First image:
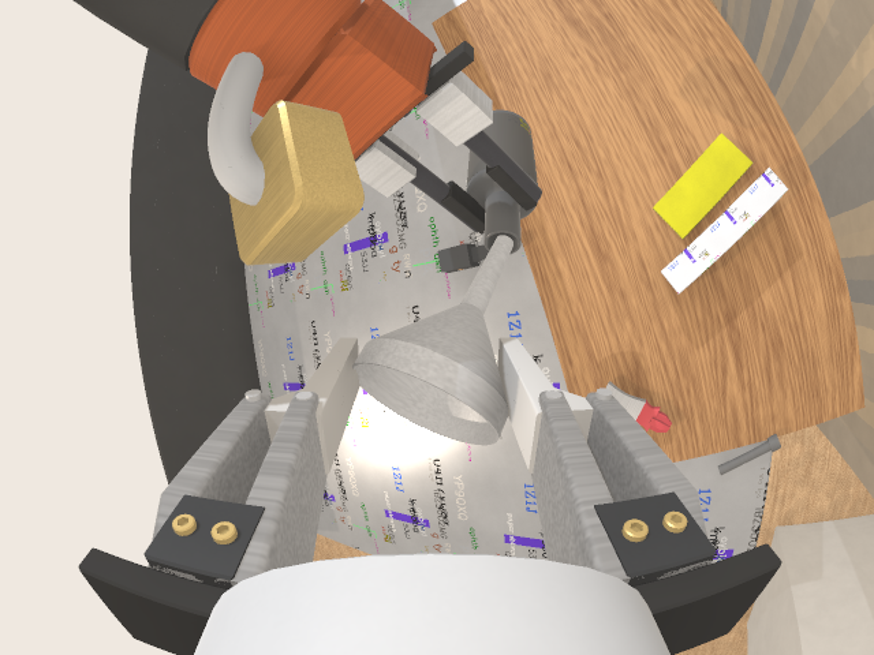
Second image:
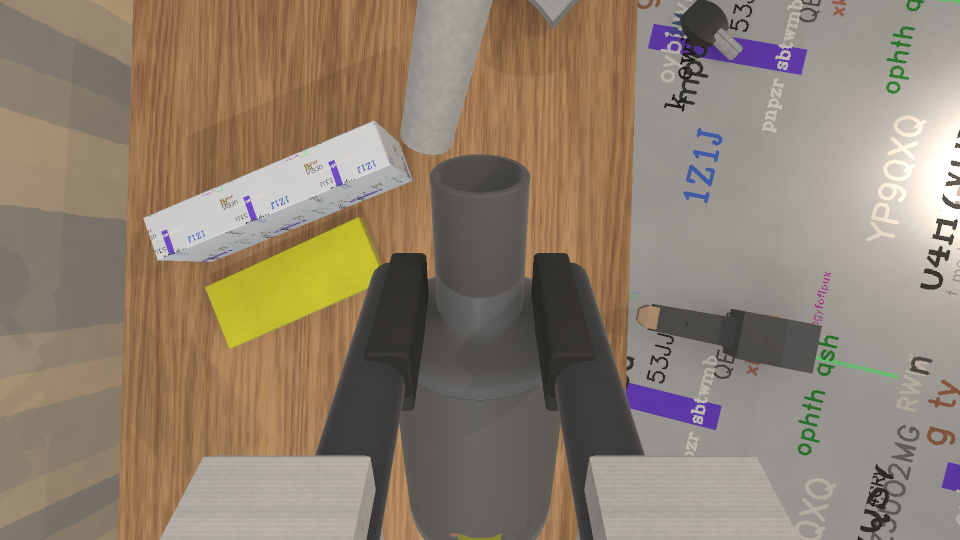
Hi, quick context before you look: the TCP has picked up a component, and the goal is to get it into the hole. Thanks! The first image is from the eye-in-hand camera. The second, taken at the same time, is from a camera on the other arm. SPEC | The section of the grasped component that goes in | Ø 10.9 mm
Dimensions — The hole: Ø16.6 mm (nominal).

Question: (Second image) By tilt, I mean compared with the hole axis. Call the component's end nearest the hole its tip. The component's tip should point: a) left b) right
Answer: b
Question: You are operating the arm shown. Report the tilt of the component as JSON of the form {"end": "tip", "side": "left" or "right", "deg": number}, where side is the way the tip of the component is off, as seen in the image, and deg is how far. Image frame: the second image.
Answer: {"end": "tip", "side": "left", "deg": 13}
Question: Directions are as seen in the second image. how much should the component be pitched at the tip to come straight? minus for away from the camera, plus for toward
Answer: +14°
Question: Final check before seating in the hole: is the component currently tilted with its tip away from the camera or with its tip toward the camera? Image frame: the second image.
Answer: It is tilted with its tip 14° away from the camera.
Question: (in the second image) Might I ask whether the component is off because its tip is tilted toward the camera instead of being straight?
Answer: No
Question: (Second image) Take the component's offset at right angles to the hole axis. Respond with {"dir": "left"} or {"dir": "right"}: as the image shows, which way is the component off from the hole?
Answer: {"dir": "left"}
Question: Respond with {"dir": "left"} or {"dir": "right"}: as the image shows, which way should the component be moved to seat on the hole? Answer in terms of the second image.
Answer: {"dir": "right"}
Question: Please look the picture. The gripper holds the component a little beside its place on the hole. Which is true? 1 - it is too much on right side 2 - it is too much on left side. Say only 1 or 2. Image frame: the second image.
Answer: 2
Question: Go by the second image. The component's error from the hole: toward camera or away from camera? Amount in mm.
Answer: Toward camera, 9 mm.
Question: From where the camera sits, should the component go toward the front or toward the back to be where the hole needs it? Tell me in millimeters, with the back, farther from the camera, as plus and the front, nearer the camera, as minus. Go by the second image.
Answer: +9 mm
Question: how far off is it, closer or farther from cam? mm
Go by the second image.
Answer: closer, 9 mm
